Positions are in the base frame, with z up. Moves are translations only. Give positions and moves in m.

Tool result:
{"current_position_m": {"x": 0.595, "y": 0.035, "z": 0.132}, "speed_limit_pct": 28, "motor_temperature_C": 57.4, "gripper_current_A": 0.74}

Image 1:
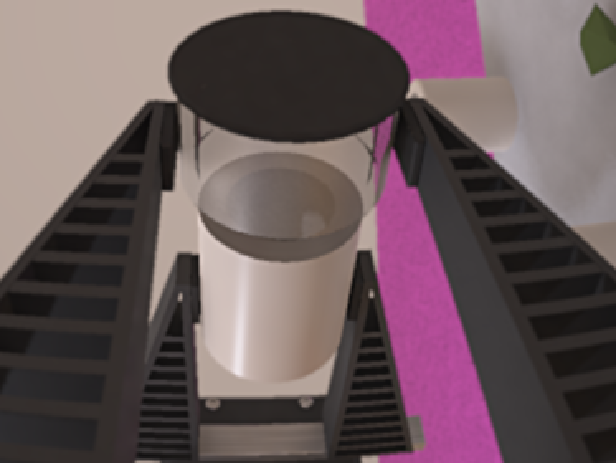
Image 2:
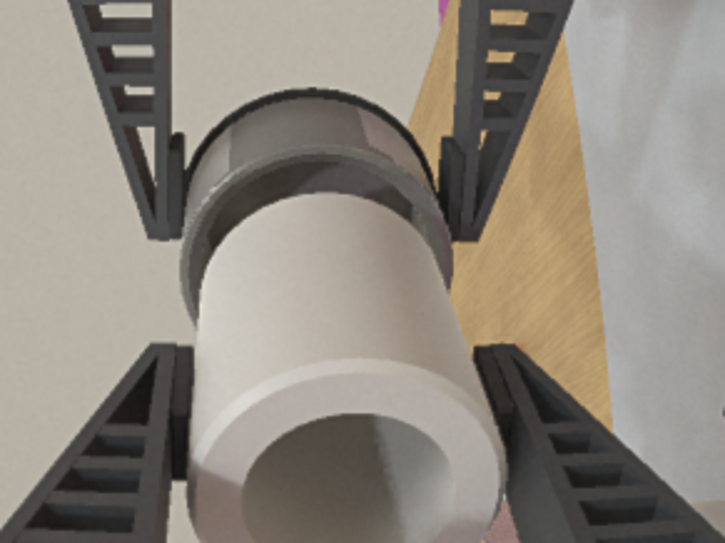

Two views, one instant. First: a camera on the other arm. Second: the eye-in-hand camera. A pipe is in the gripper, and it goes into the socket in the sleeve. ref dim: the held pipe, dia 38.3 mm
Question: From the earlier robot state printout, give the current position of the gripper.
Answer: {"x": 0.595, "y": 0.035, "z": 0.132}
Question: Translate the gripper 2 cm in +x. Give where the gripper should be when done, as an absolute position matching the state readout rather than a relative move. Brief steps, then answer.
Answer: Now at {"x": 0.595, "y": 0.035, "z": 0.132}
Move by {"x": 0.020, "y": 0.000, "z": 0.000}
x: 0.595 + 0.020 = 0.615
y: 0.035 + 0.000 = 0.035
z: 0.132 + 0.000 = 0.132
=> {"x": 0.615, "y": 0.035, "z": 0.132}
